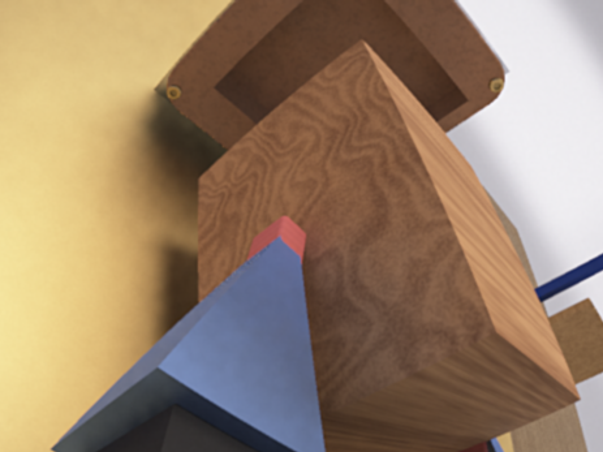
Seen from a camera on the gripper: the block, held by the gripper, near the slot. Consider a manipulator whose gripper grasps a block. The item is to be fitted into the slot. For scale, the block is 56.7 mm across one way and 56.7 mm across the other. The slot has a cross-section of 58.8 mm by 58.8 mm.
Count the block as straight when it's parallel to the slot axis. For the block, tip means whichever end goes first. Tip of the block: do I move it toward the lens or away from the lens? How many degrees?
Away from the lens, 9°

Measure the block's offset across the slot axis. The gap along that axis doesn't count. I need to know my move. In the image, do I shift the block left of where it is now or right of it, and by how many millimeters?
Left of it, 2 mm

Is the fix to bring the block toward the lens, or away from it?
Toward the lens, 12 mm.

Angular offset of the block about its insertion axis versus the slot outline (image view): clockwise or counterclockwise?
clockwise

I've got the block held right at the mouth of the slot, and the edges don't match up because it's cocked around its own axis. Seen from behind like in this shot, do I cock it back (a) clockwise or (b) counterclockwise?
b

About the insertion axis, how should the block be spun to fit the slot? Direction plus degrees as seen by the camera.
CCW 3°

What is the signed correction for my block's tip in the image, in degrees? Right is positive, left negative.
13°

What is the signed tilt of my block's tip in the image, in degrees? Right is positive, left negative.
-13°
